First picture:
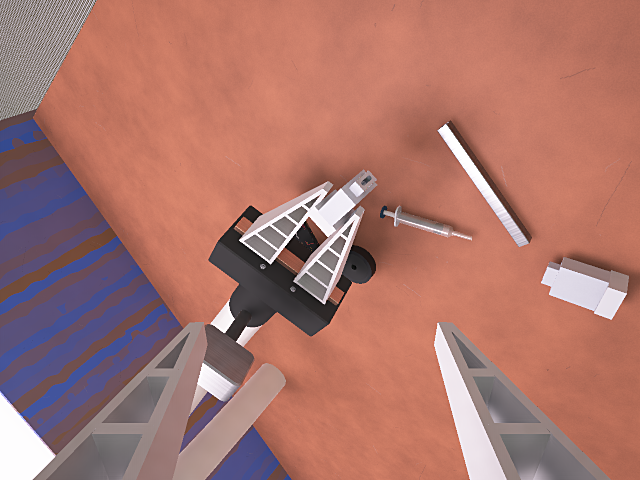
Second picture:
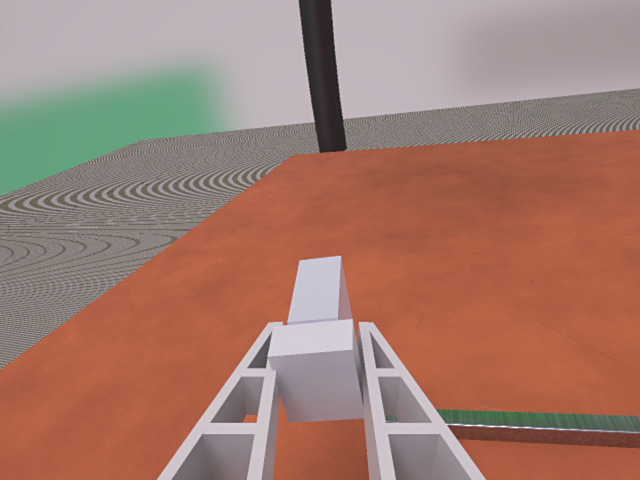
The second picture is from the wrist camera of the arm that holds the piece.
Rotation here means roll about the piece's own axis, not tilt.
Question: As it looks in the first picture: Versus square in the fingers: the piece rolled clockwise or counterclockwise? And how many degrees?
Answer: Clockwise, 10.2 deg

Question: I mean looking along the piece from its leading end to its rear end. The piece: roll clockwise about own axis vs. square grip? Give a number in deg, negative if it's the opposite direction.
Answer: +10.2

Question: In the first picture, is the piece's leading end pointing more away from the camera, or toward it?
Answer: Toward

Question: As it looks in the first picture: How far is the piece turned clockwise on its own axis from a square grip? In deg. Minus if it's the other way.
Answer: +10.2
